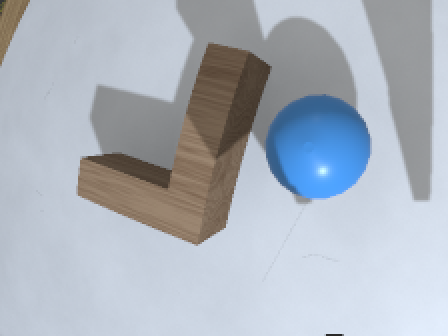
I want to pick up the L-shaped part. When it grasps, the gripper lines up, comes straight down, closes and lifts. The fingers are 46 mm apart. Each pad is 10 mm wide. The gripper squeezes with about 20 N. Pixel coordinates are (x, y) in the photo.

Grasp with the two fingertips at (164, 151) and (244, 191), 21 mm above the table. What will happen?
It's held firmly, and lifts cleanly.
